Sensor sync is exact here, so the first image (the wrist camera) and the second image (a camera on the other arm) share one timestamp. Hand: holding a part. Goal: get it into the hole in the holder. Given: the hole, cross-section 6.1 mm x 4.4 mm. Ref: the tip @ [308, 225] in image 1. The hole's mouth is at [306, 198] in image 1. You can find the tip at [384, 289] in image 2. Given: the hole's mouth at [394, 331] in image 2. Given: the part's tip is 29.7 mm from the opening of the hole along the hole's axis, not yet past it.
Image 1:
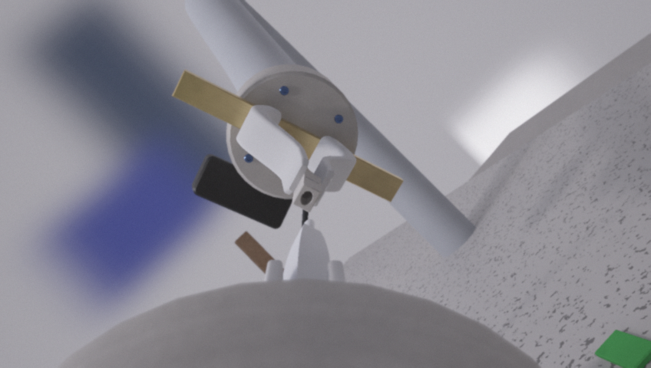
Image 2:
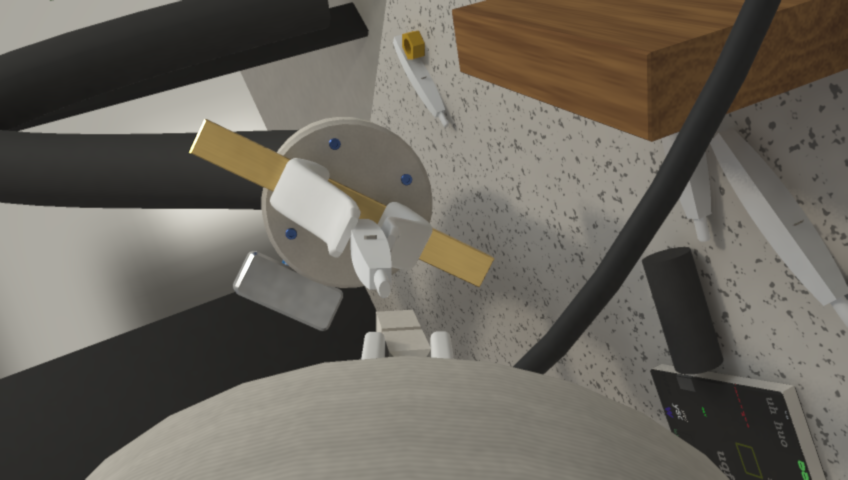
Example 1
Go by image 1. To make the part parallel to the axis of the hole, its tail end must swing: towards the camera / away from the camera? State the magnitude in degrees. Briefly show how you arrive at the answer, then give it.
Tip at [308, 225]
30 mm back along its center line: [306, 260]
If it were straight, that would be at [306, 260]
The difference has a component of 0.4 px towards the camera
At about 3.21 px/mm, that's 0.4 / 3.21 = 0.1 mm
Its tail end leans asin(0.1 / 30) = 0° that way
Answer: 0°
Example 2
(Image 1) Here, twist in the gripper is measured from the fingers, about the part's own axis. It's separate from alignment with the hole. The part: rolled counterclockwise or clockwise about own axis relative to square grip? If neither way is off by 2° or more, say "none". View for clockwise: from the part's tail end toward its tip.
clockwise
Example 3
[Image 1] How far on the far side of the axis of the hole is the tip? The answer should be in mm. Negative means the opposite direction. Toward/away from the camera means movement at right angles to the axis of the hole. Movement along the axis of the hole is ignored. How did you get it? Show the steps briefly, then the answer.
Tip at [308, 225], hole at [306, 198]
Gap along the axis ≈ 29.7 mm
Pushed straight in, it lands at [309, 199]
Its miss has a component of 1.4 px away from the camera
Scale that way ≈ 2.43 px/mm
Offset = 1.4 / 2.43 = 0.6 mm
Answer: 0.6
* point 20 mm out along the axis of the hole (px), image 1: [305, 214]
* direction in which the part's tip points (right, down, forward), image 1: [-0.01, -0.26, 0.97]
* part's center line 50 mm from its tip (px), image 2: [366, 242]
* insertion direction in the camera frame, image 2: [0.17, 0.24, -0.96]
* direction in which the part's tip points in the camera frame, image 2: [0.17, 0.24, -0.96]
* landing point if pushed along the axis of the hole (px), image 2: [401, 330]
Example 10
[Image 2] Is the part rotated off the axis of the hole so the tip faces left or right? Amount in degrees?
0°
